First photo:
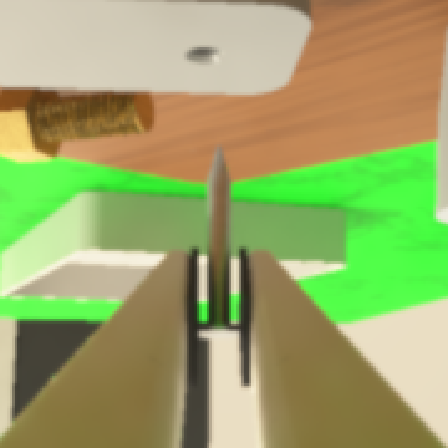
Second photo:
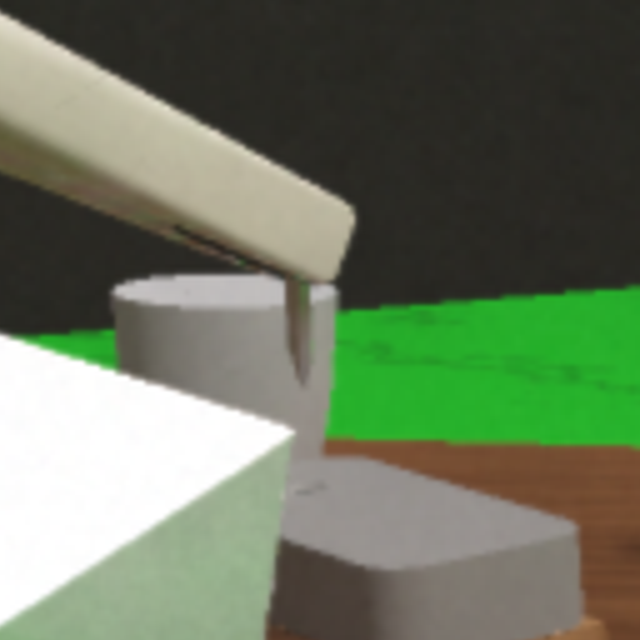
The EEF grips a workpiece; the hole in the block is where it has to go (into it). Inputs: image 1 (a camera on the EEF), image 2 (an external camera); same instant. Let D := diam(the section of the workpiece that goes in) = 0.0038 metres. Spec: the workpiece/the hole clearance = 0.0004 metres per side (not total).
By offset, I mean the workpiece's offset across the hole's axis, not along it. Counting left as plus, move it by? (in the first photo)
2.2 mm
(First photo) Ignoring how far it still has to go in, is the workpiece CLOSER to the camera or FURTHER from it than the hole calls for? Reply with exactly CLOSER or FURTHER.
FURTHER
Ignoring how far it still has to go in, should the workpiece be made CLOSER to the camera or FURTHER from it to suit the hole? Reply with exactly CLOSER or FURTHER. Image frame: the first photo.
CLOSER
